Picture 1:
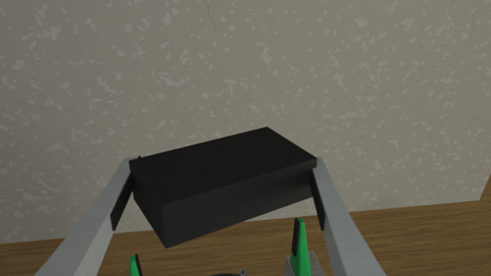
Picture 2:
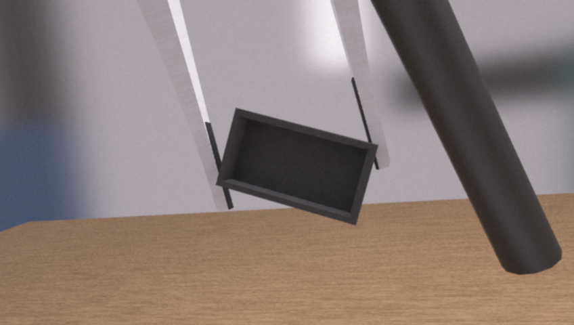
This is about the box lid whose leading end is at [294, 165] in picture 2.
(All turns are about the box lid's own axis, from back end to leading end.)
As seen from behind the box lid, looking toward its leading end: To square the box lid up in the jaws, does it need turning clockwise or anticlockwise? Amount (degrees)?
31° clockwise
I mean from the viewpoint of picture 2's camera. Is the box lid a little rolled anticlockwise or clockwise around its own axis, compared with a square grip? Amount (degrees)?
31° clockwise
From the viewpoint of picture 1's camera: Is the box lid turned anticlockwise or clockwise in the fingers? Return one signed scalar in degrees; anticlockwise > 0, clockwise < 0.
31
